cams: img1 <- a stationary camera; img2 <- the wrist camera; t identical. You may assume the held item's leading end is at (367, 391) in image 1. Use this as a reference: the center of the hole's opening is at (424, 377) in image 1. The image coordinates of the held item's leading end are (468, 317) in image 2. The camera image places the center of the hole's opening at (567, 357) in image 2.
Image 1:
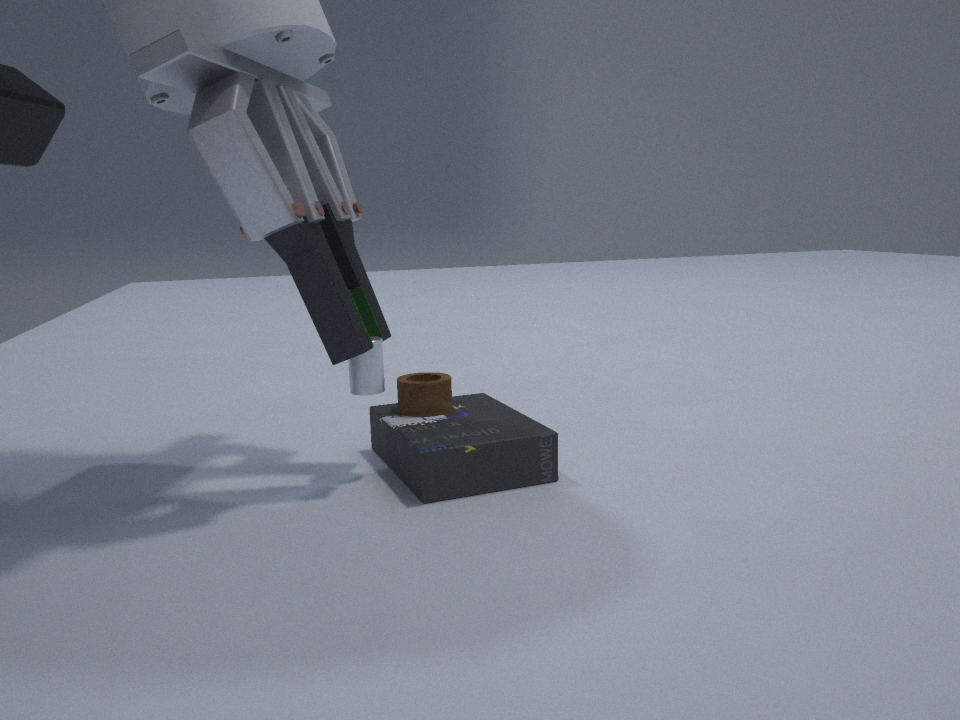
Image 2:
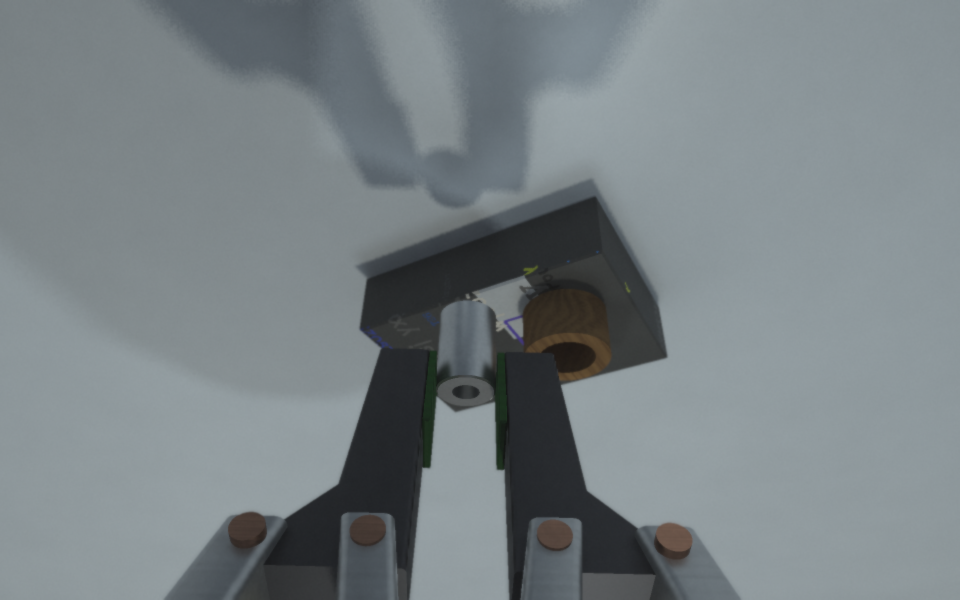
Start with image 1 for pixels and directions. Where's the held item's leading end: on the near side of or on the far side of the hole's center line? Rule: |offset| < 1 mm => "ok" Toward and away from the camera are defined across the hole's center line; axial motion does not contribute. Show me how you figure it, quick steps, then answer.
Image 1: tip at (367, 391), hole at (424, 377)
Image 2: tip at (468, 317), hole at (567, 357)
Let g be the gap along the axis, d the offset away from image 1's camera, and s the offset to the right in image 1
s ≈ -18.5 mm
In image 1 it looks -3.5 mm out along the axis: 0.98 g + 0.21 d + 0.01 s = -3.5
In image 2 it looks -18.6 mm across the axis (right is positive): 1.0 d + 0.1 s = -18.6
Solving: g = 0.2 mm, d = -16.8 mm
Answer: Near side

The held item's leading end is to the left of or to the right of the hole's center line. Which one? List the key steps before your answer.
Tip at (367, 391), hole at (424, 377)
Gap along the axis ≈ 0.2 mm
Pushed straight in, it lands at (367, 391)
Its miss has a component of 57.0 px left
Scale that way ≈ 3.07 px/mm
Offset = 57.0 / 3.07 = 18.6 mm
Answer: Left

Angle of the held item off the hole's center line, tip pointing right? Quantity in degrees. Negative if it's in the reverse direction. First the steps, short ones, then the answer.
Tip at (367, 391)
10 mm back along its center line: (365, 360)
If it were straight, that would be at (365, 360)
The difference has a component of 0.0 px left
At about 3.22 px/mm, that's 0.0 / 3.22 = 0.0 mm
Its tail end leans asin(0.0 / 10) = 0° that way
Answer: 0
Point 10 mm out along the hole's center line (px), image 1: (422, 348)
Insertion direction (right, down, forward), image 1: [0.03, 0.98, 0.19]
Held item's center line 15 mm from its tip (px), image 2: (466, 383)
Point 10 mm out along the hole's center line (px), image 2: (570, 399)
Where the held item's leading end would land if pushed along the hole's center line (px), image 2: (468, 316)

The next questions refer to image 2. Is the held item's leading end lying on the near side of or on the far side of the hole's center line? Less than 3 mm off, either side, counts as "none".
Near side

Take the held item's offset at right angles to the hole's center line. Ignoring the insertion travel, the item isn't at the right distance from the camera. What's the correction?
Move it farther from the camera.

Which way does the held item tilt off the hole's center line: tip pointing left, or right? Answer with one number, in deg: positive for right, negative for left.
0
